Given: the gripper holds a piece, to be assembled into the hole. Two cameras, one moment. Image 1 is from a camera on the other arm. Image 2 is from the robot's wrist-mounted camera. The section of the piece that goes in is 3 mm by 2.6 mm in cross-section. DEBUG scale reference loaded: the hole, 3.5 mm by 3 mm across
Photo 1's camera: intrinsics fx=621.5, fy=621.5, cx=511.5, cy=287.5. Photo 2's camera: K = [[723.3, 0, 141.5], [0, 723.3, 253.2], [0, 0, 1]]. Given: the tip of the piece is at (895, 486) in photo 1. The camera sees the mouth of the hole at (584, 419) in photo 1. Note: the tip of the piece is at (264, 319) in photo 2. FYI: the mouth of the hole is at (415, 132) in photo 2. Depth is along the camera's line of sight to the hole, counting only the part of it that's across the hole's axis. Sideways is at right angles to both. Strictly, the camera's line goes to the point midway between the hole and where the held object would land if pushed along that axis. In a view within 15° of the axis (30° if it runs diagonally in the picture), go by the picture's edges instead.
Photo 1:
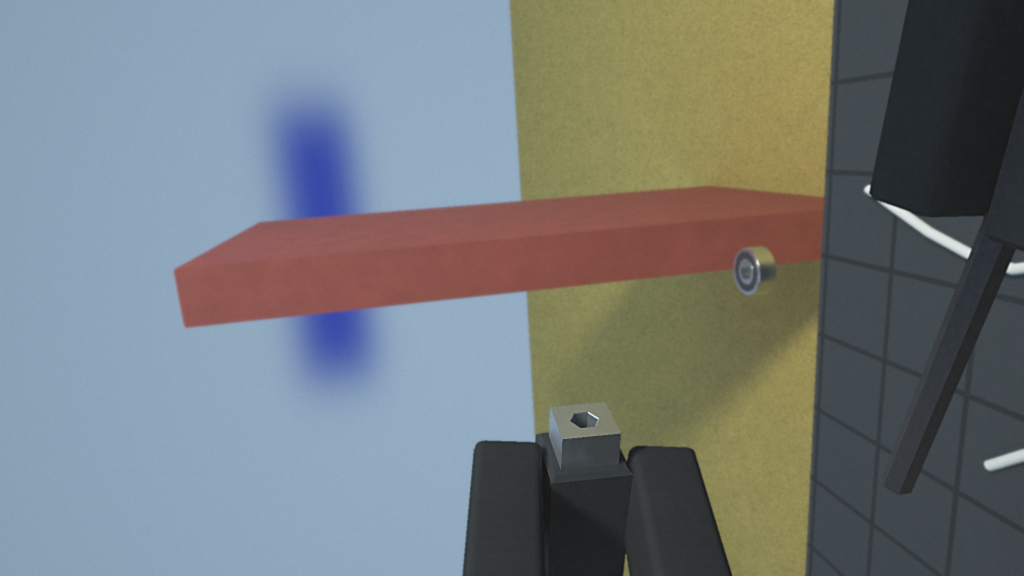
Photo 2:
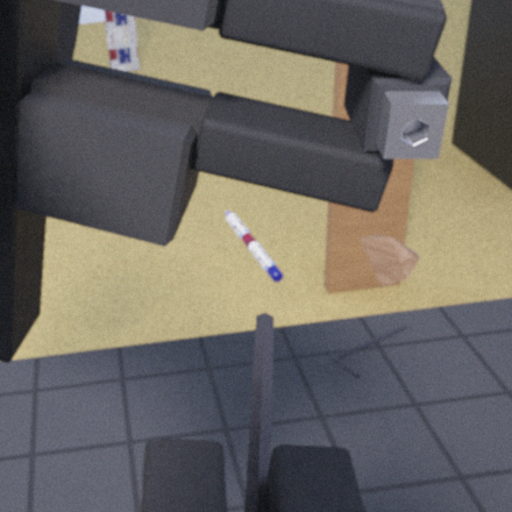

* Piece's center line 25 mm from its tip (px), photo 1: (981, 278)
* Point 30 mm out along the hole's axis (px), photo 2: (491, 261)
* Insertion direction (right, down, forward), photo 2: [0.09, -0.53, 0.84]
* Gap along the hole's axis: 0.2 mm
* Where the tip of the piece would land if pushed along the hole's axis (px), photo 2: (264, 318)
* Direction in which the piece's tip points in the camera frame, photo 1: [-0.02, 0.89, 0.47]
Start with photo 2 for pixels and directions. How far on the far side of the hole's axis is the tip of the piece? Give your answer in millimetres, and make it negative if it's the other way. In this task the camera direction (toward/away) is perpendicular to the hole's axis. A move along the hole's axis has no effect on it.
23.0
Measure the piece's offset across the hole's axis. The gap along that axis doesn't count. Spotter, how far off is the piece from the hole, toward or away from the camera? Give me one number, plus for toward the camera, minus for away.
-23.0 mm
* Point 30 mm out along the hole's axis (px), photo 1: (598, 184)
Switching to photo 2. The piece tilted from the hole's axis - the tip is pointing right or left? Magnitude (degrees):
Right, 4 deg
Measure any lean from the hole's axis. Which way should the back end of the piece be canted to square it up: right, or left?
It should be canted right.
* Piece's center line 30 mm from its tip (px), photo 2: (258, 477)
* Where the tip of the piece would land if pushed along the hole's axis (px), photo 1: (895, 487)
